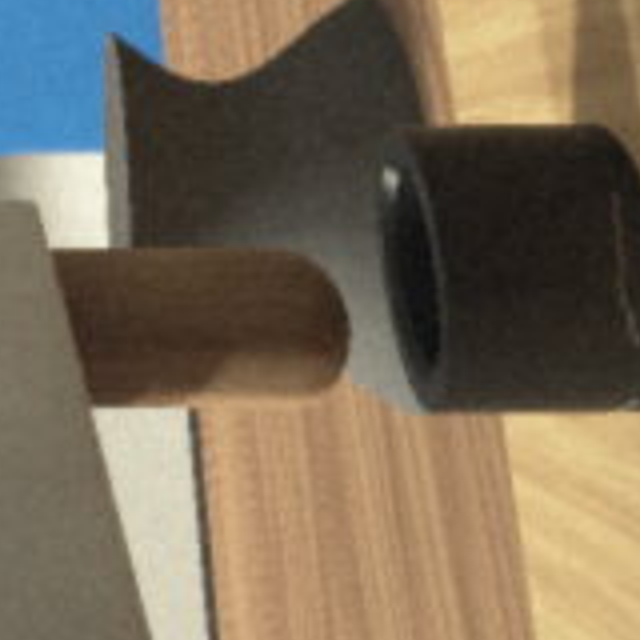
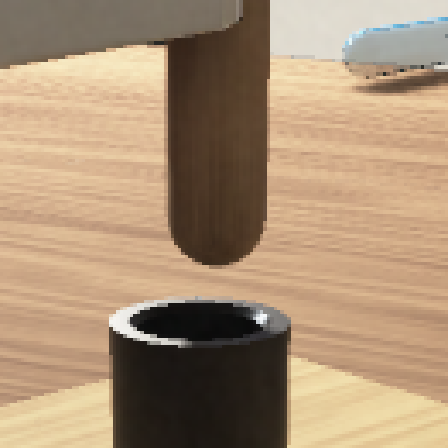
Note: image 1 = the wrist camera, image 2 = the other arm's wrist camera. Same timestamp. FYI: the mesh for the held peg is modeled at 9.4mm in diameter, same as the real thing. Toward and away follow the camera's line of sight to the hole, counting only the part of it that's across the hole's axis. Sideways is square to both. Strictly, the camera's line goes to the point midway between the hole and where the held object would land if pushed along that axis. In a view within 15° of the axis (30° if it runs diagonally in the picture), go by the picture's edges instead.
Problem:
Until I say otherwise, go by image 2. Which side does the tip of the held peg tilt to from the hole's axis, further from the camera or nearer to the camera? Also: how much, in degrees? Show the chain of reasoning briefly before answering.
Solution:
If it were straight, the held peg would be seen about 76° from end-on
It's seen about 77° from end-on
Its rear end leans 77 - 76 = 1° further from the camera, so its tip points nearer to the camera
=> 1° nearer

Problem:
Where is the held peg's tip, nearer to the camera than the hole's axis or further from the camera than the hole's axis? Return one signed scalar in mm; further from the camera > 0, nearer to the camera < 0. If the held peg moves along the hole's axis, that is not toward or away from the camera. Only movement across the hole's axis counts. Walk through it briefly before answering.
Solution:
Image 2: tip at (216, 264), hole at (199, 320)
Image 1: tip at (347, 325), hole at (408, 263)
Let g be the gap along the axis, d the offset away from image 2's camera, and s the offset to the right in image 2
s ≈ 1.5 mm
In image 2 it looks 5.1 mm out along the axis: 0.96 g + 0.26 d = 5.1
In image 1 it looks 3.7 mm across the axis (down is positive): 0.72 d - 0.69 s = 3.7
Solving: g = 3.5 mm, d = 6.6 mm
=> 6.6

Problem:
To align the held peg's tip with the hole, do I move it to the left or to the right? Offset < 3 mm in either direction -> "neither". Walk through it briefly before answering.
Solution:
Tip at (216, 264), hole at (199, 320)
Gap along the axis ≈ 3.5 mm
Pushed straight in, it lands at (216, 302)
Its miss has a component of 16.2 px to the right
Scale that way ≈ 10.65 px/mm
Offset = 16.2 / 10.65 = 1.5 mm
=> neither
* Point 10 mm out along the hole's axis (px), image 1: (264, 264)
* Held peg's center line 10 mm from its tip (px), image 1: (207, 326)
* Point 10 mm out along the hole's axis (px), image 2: (199, 210)
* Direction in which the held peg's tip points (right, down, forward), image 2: [-0.02, 0.90, 0.44]
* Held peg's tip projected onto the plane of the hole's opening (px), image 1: (397, 324)
